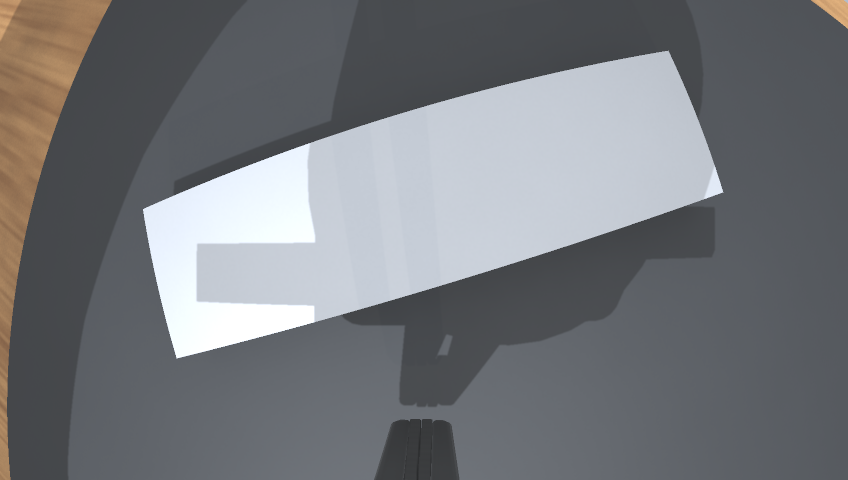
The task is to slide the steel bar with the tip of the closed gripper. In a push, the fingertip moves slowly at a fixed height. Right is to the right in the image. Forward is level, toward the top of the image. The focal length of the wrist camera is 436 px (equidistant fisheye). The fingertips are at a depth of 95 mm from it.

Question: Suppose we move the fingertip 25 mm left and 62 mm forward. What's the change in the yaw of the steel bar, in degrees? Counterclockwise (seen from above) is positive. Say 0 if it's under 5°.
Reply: -28

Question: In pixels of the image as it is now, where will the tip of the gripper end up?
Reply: (317, 163)

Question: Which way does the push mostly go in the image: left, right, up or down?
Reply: up

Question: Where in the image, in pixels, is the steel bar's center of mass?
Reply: (430, 199)
